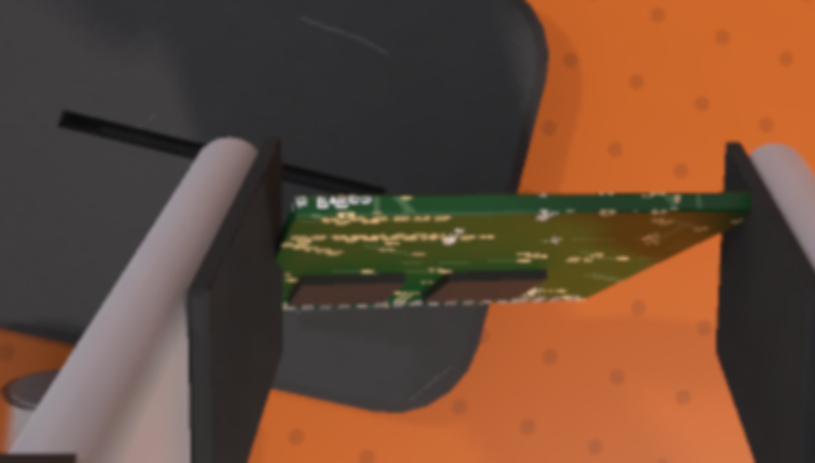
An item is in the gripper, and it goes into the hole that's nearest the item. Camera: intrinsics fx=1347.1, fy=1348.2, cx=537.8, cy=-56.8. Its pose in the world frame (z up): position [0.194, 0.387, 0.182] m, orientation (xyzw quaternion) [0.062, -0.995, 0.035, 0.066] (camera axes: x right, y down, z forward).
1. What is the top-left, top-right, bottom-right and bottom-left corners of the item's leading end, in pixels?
[251, 295], [580, 286], [581, 300], [251, 310]

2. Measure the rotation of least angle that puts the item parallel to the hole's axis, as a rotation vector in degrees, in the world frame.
[-19, 5, 0]

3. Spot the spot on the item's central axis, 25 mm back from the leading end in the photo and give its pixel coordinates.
[467, 262]

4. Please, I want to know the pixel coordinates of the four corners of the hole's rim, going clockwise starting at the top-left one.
[62, 109], [388, 188], [383, 205], [57, 126]

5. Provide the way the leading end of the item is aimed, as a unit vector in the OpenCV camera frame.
[-0.25, 0.37, 0.89]

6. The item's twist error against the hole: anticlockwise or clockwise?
The twist error is anticlockwise.

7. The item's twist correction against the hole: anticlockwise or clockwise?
The twist correction is clockwise.

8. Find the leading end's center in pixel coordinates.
[421, 298]

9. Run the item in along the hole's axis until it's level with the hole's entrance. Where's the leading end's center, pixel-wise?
[419, 288]

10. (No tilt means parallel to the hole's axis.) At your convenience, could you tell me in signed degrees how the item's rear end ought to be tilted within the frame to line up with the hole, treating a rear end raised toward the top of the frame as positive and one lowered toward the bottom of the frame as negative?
-19°

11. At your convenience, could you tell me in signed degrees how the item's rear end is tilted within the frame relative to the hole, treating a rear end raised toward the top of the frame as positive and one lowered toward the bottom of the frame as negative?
+19°

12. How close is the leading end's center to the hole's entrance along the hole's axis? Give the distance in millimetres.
Can't tell exactly from nearly end-on: roughly 0 to 10 mm. A look from the side would settle it.

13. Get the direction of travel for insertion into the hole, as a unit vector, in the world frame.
[0.00, 0.00, -1.00]

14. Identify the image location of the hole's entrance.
[225, 158]

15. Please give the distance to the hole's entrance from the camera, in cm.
16.2 cm

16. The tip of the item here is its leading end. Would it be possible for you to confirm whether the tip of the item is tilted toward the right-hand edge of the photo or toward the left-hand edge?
It is tilted toward the left-hand edge.

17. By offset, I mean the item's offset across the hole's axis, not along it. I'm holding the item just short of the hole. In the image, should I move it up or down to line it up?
up

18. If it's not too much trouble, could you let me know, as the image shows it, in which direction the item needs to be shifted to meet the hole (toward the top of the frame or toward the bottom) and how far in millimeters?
Toward the top of the frame, 15.5 mm

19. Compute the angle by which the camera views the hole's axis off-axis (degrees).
7
